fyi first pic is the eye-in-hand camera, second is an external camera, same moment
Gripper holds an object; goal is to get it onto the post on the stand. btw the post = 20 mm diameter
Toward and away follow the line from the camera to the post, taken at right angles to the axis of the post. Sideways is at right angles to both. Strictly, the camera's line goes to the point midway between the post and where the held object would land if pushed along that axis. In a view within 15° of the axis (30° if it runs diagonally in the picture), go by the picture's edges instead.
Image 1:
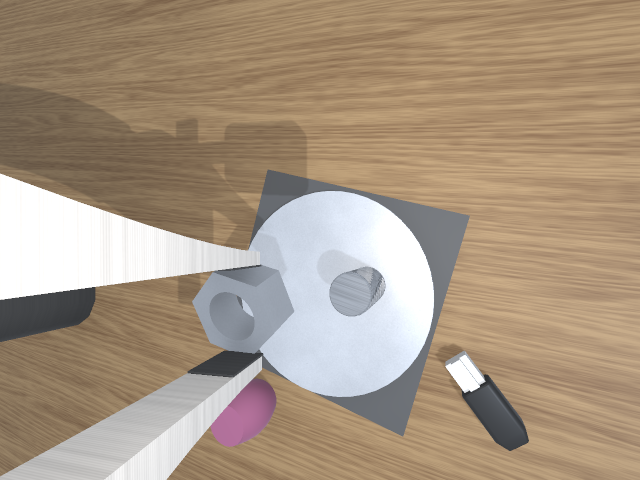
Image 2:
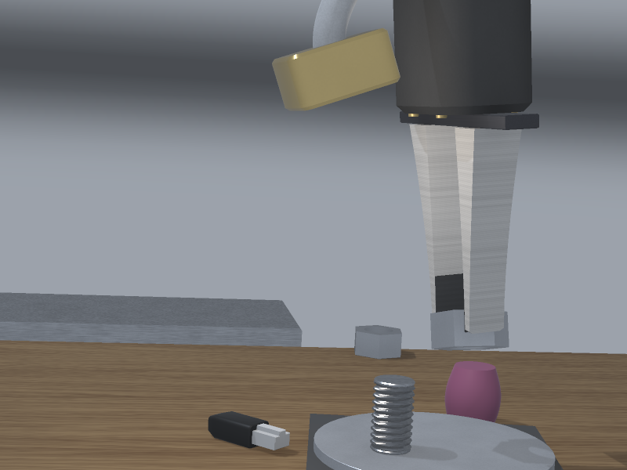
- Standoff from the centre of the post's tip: 14.5 mm

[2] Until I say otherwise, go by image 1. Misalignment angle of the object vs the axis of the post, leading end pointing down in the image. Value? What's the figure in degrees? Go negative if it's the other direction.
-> -15
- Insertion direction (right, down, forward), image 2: [-0.05, 0.99, 0.11]
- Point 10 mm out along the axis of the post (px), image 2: (396,358)
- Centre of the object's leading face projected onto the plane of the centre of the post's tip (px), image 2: (468,377)
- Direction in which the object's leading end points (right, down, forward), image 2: [0.02, 0.99, -0.16]
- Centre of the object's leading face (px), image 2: (470,348)
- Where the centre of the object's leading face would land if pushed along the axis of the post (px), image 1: (273,292)
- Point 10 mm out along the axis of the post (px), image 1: (342,298)
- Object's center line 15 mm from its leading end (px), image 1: (234,314)
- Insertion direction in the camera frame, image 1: [0.34, 0.01, 0.94]
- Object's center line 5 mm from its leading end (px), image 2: (469,337)

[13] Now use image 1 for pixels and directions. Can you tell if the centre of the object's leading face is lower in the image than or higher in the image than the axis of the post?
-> Higher
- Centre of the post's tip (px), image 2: (394,379)
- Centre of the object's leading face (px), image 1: (256,297)
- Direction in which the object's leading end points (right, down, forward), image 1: [0.33, -0.27, 0.91]

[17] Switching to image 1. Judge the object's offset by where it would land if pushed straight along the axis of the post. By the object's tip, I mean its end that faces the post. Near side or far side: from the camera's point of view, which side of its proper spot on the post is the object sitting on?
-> Far side

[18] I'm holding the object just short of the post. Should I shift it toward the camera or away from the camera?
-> I should shift it toward the camera.
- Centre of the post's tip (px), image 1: (349,294)
